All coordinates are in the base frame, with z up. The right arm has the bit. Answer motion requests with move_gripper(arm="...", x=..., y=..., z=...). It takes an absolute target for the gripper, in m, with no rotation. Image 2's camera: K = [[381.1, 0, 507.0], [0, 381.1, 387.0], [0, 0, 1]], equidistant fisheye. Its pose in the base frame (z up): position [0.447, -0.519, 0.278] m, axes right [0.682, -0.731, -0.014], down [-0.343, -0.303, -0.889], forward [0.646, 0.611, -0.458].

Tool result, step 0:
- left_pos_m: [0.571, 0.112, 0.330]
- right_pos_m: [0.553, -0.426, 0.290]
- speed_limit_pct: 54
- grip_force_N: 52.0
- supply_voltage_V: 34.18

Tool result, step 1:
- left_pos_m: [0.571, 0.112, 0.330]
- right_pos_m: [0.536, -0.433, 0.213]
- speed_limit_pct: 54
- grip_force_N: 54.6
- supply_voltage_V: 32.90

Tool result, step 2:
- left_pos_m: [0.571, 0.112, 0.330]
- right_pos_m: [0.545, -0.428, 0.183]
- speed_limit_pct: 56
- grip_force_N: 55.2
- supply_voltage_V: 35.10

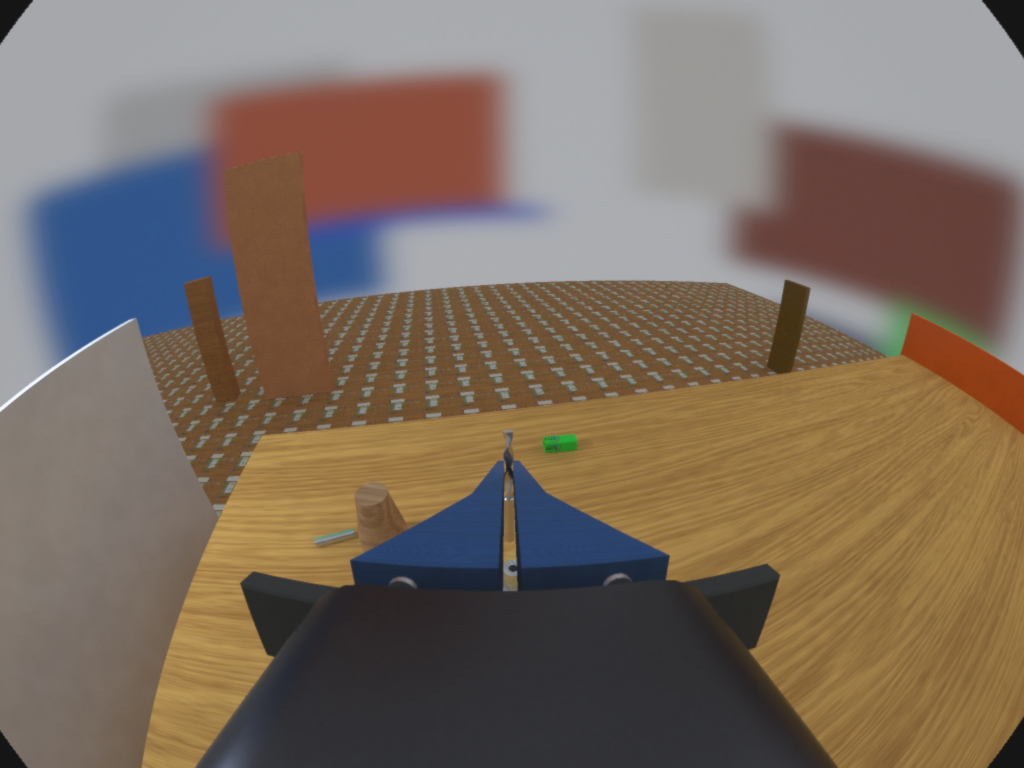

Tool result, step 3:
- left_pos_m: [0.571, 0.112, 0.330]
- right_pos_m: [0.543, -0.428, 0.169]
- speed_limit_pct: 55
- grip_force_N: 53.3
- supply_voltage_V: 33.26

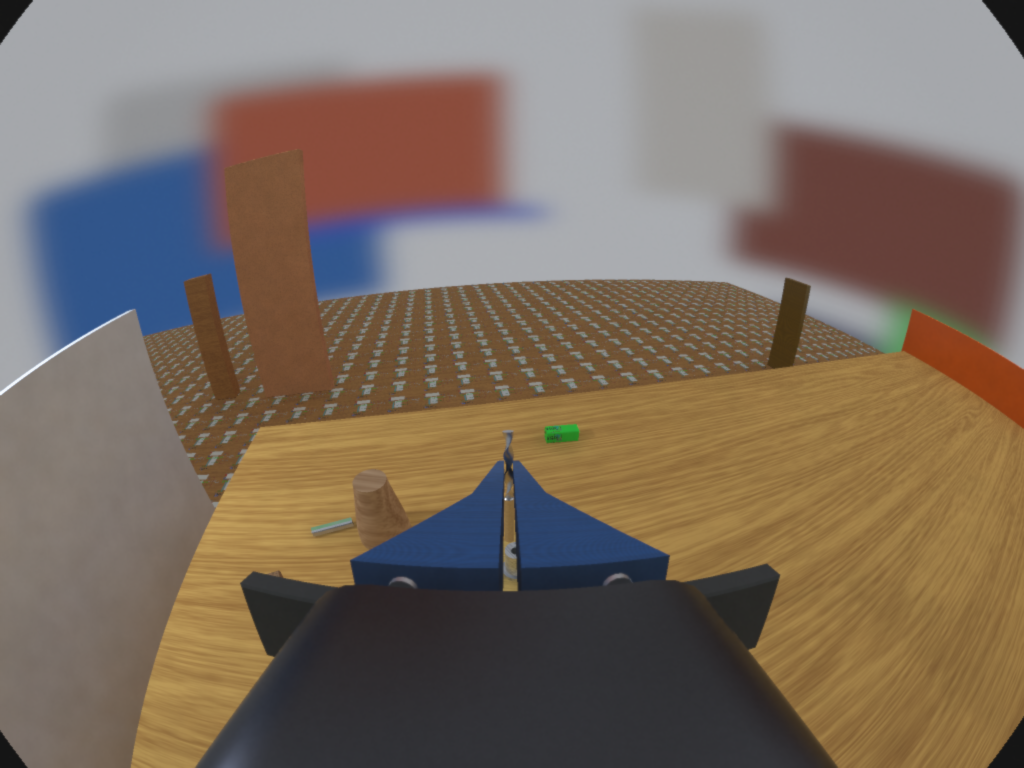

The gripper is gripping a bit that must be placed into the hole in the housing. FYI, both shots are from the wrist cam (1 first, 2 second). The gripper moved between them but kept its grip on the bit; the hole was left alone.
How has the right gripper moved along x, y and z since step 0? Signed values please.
[-0.010, -0.002, -0.121]

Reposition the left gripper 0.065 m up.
move_gripper(arm="left", x=0.571, y=0.112, z=0.395)
